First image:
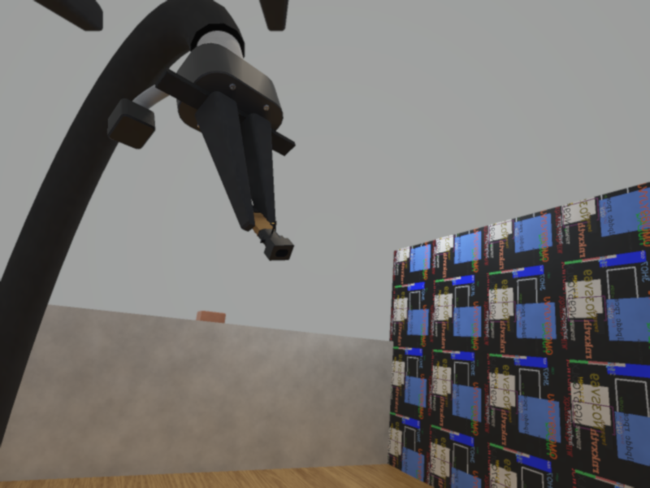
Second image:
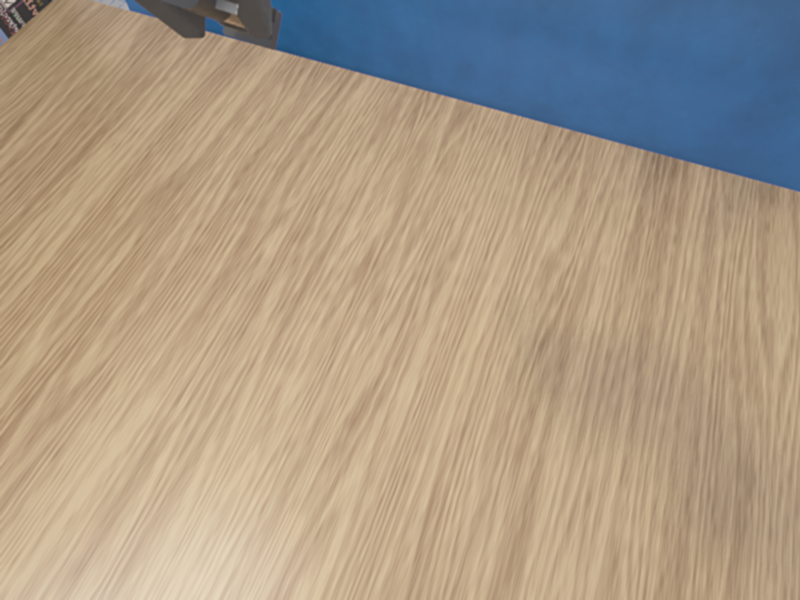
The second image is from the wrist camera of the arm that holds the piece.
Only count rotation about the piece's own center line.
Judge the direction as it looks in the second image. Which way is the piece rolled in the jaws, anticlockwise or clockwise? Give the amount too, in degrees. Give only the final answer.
17° clockwise
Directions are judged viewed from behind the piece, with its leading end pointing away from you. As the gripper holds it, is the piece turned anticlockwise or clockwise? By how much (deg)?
17° clockwise
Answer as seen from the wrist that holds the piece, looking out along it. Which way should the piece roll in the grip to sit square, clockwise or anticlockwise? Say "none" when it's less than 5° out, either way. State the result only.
Anticlockwise
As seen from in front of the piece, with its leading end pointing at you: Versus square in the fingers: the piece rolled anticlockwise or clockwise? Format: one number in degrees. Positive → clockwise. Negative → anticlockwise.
-17
